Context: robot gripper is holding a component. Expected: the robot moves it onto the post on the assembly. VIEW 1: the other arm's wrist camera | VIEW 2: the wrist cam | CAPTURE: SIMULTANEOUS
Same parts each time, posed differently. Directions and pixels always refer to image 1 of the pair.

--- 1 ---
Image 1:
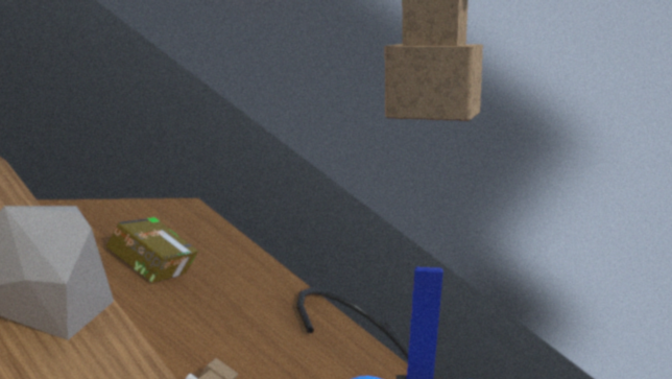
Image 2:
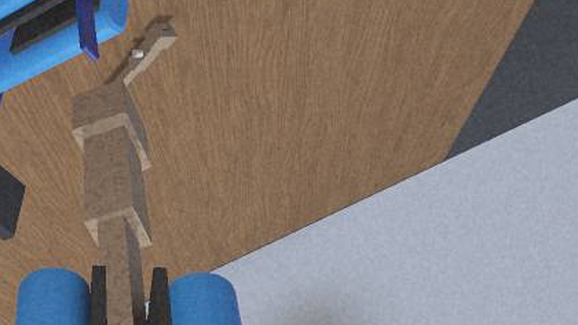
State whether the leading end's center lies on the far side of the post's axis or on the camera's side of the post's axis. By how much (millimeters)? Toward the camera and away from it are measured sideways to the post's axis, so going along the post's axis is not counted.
far side, 4 mm
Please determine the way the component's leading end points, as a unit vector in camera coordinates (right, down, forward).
[0.01, 0.92, 0.39]

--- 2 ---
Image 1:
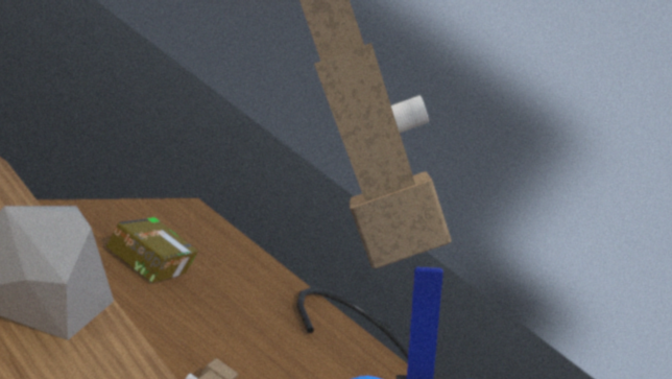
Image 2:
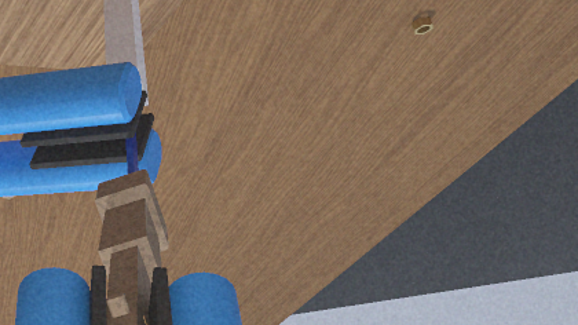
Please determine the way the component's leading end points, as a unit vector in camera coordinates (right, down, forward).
[0.32, 0.89, 0.32]

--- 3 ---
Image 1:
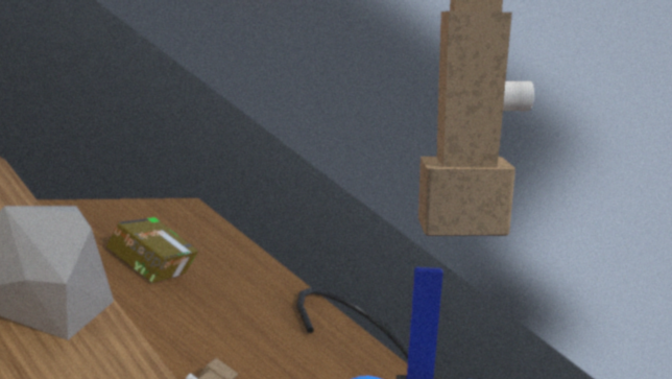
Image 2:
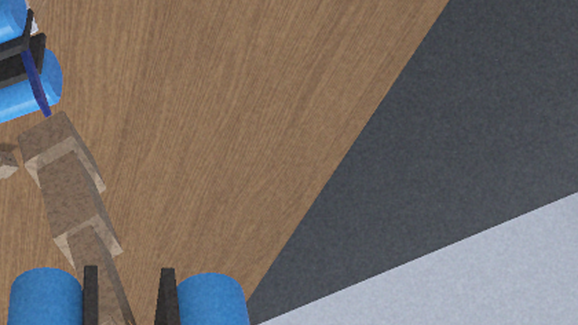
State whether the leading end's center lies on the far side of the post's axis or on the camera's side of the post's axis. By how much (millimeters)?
0 mm
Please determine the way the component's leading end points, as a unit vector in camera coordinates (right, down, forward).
[-0.02, 0.92, 0.38]

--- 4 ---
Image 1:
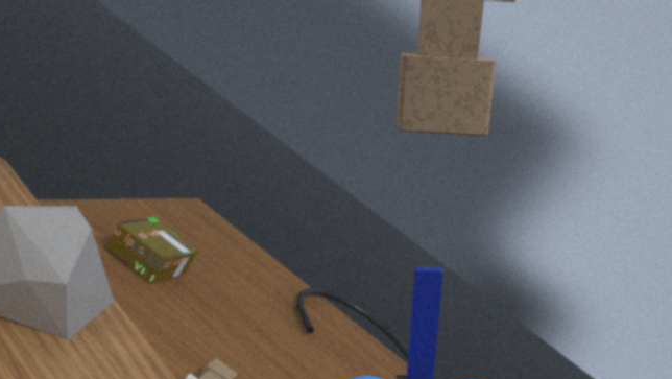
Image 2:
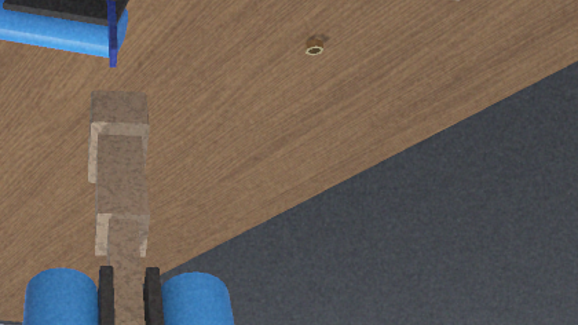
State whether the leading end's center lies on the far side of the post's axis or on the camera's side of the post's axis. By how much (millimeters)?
0 mm
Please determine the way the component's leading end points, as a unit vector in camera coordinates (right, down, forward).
[-0.05, 0.92, 0.39]

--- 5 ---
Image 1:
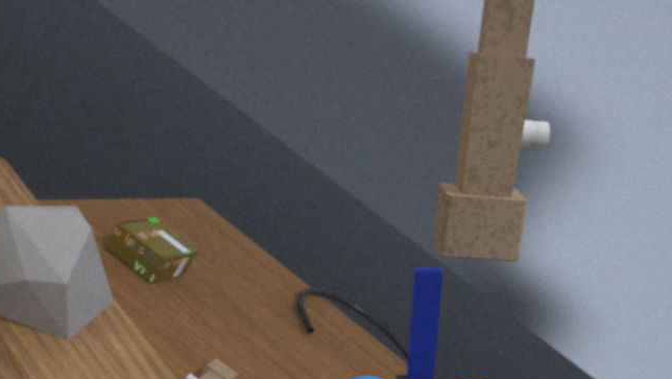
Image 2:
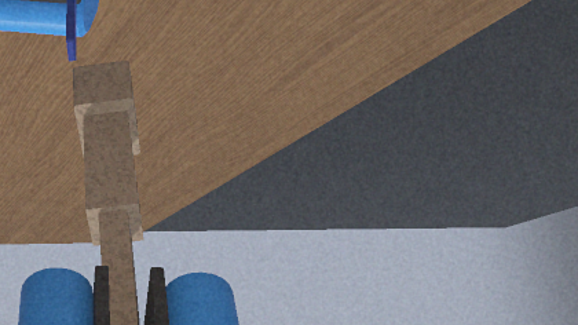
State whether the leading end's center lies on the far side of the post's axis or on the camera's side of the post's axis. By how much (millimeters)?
far side, 7 mm
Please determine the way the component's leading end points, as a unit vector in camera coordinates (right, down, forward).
[-0.09, 0.93, 0.36]

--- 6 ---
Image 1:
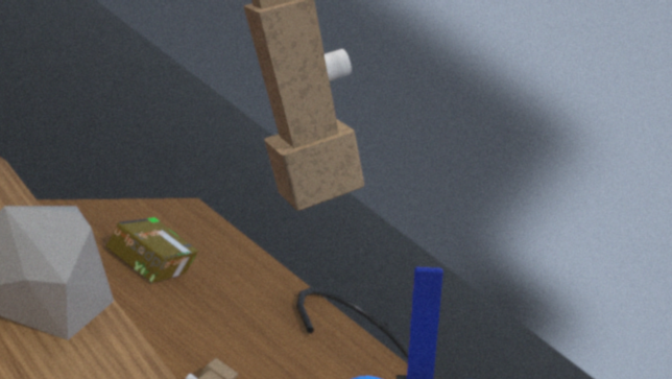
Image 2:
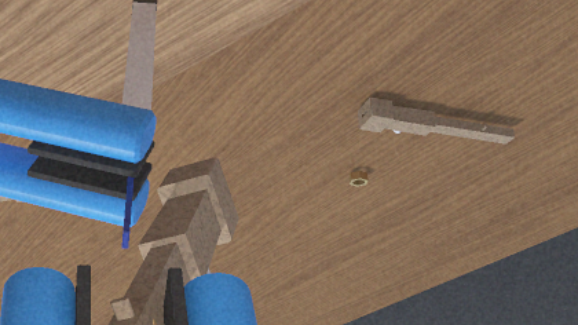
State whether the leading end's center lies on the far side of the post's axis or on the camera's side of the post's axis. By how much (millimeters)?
far side, 16 mm
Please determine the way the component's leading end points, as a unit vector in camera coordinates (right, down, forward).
[0.15, 0.81, 0.57]
